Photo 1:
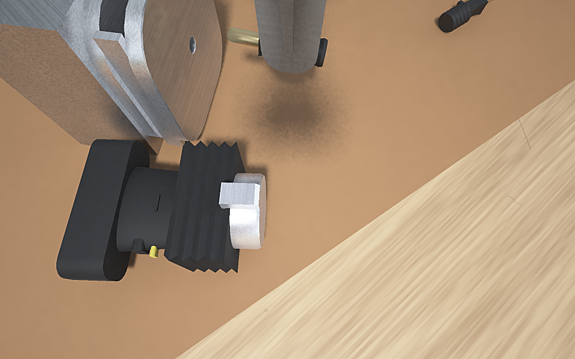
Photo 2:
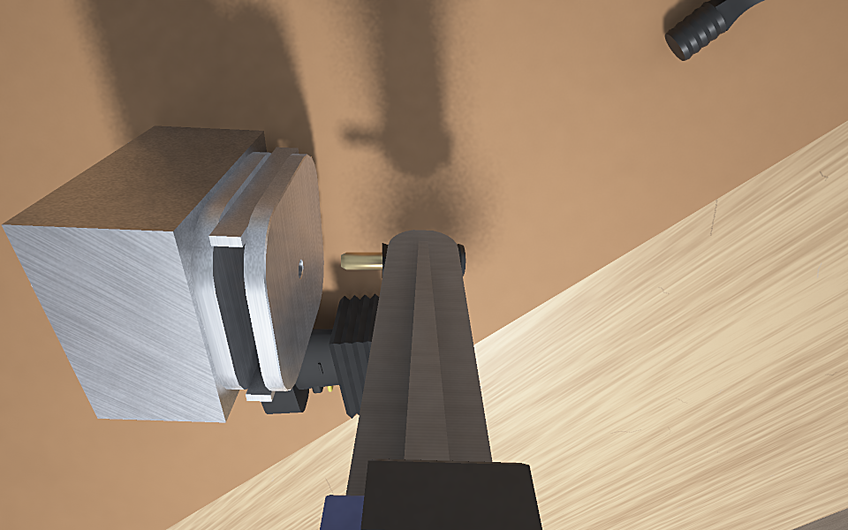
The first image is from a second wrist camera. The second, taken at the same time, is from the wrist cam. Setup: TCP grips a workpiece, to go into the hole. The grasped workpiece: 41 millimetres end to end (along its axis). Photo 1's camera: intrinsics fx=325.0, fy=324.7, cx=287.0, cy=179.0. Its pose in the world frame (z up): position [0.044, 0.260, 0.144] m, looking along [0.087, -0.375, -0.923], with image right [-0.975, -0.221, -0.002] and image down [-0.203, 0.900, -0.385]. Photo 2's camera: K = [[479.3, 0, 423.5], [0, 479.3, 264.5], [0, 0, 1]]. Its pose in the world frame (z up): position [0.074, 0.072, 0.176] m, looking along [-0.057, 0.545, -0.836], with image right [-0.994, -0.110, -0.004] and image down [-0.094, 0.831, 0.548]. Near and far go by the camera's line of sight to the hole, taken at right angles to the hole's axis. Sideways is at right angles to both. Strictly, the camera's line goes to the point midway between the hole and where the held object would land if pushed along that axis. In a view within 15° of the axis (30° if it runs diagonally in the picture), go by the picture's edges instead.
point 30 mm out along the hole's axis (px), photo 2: (388, 272)
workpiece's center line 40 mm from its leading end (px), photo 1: (322, 53)
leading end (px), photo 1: (228, 33)
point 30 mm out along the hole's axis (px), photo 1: (263, 53)
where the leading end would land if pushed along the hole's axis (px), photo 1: (194, 29)
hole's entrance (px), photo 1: (192, 44)
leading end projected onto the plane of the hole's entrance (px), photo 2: (297, 259)
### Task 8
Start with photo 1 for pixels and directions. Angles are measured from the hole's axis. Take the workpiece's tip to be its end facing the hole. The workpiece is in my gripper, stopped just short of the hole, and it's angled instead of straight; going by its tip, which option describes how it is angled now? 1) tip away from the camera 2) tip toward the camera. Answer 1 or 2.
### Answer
2
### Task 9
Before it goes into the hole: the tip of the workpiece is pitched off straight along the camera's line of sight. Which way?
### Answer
Toward the lens
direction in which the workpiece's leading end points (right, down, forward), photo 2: [-0.99, 0.00, -0.11]
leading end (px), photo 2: (341, 261)
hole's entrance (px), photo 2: (300, 269)
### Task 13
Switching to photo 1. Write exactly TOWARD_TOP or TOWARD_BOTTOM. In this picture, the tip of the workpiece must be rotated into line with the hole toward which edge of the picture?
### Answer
TOWARD_BOTTOM
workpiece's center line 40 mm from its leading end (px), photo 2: (460, 260)
